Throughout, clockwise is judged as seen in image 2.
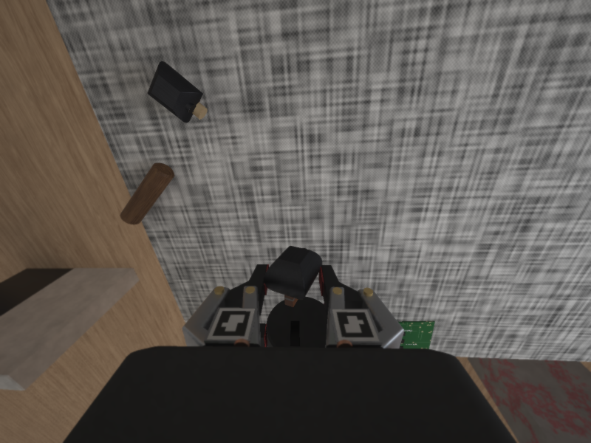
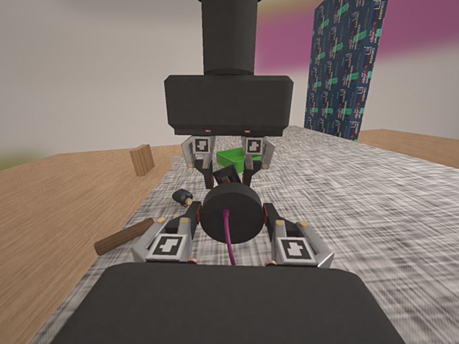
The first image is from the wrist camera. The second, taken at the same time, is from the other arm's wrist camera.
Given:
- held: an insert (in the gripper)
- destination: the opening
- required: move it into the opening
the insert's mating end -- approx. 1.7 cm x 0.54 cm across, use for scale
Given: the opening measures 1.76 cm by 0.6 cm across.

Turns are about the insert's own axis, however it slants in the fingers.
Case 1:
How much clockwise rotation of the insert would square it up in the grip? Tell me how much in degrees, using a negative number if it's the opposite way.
24
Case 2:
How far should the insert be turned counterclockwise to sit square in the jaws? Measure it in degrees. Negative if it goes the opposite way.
-24
